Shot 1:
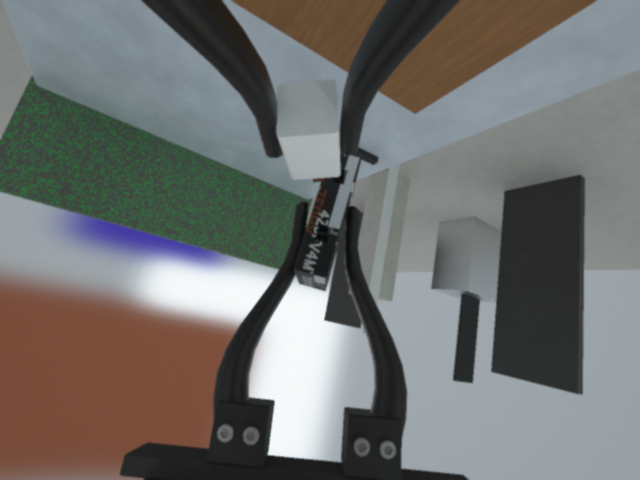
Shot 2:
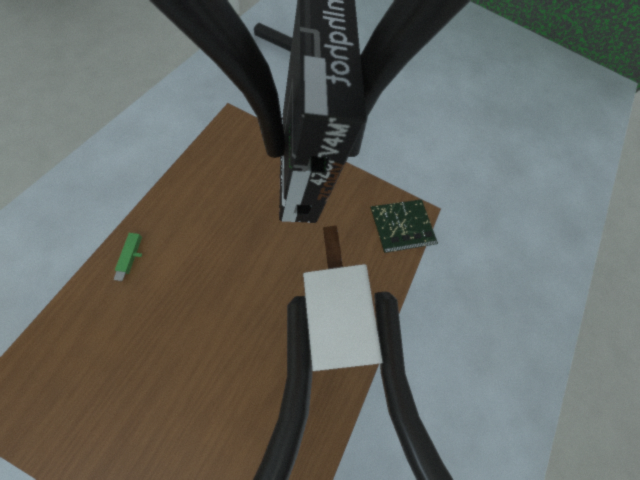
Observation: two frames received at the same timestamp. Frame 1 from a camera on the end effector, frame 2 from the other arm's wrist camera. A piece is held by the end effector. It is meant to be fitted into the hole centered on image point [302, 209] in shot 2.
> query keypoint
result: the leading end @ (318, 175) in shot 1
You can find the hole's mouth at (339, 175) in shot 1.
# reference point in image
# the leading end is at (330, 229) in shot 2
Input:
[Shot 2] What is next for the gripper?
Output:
Swing the piece's rear end 5° left, pivoting on its leading end. Twist it 18° clockwise, as seen from its rear end. Move the piece 8 mm left and 5 mm to the far side. Then guide it straight in.
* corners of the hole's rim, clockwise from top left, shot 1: (336, 167), (347, 169), (343, 184), (332, 181)
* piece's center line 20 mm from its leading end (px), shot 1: (312, 141)
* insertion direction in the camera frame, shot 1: [0.00, 0.28, 0.96]
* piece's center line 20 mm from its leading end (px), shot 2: (340, 304)
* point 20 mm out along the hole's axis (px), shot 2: (303, 277)
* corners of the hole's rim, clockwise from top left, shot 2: (296, 204), (311, 205), (308, 214), (293, 213)
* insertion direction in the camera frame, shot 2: [-0.03, -0.94, 0.34]
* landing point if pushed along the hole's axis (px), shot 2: (329, 201)
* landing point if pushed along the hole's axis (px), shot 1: (318, 186)
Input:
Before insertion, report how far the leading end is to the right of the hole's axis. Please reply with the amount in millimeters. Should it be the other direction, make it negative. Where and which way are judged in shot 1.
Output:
-8
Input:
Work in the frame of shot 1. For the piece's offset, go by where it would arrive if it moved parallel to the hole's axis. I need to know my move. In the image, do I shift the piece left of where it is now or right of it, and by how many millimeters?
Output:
Right of it, 8 mm
